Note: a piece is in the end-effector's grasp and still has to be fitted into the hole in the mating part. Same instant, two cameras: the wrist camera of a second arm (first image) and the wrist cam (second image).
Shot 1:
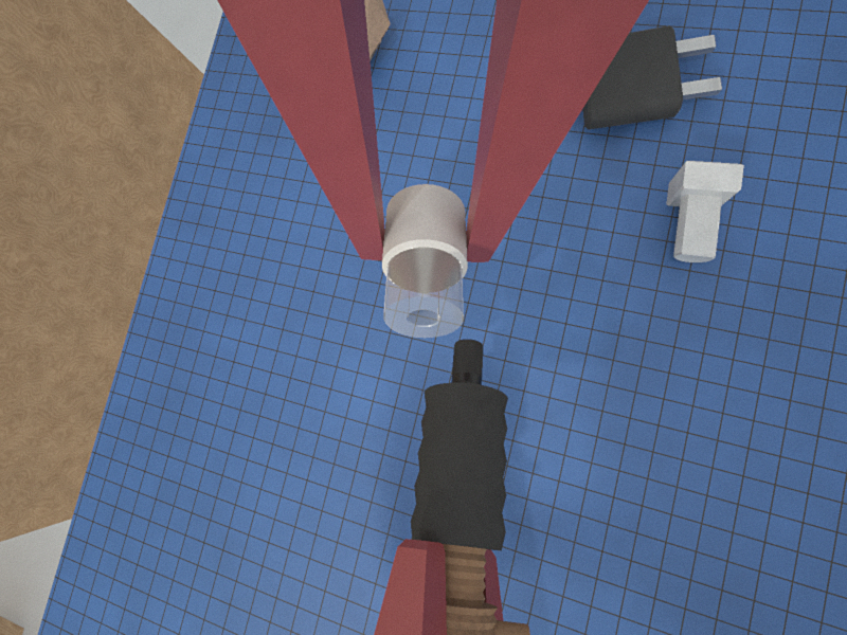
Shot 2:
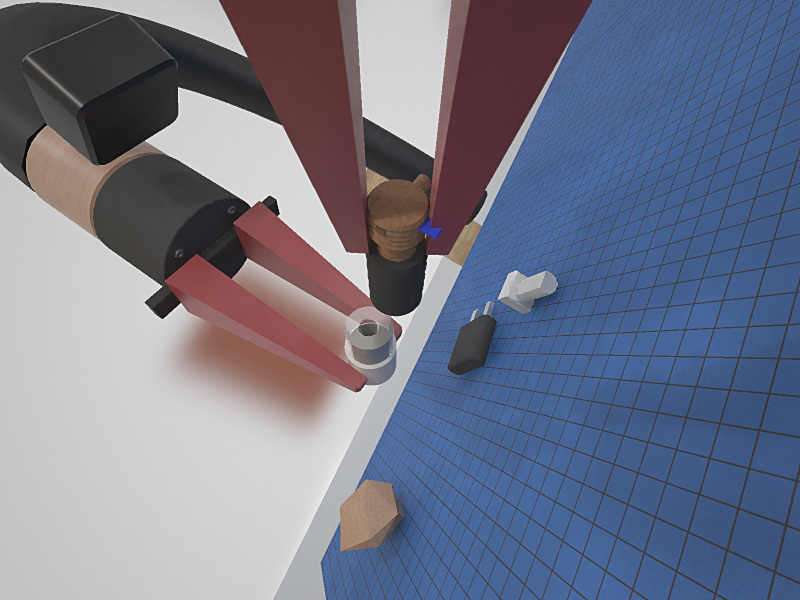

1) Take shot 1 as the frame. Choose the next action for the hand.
Swing the piece's back end 5° to the right and 3° nearer to the camera, pivoting on its tip. Move the piece 12.0 mm to the left and 6.4 mm nearer to the camera. Then guide it straight in.
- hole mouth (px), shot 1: [423, 318]
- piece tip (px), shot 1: [468, 344]
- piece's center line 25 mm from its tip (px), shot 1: [463, 438]
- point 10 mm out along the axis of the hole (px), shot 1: [422, 353]
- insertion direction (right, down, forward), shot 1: [0.02, -0.86, 0.51]
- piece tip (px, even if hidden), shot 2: [395, 307]
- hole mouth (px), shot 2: [368, 327]
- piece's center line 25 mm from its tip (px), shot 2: [396, 279]
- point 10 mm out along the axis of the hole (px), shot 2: [367, 315]
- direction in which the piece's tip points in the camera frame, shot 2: [-0.02, 0.45, 0.90]
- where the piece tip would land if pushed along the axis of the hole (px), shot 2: [395, 312]
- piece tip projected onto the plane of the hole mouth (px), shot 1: [468, 330]
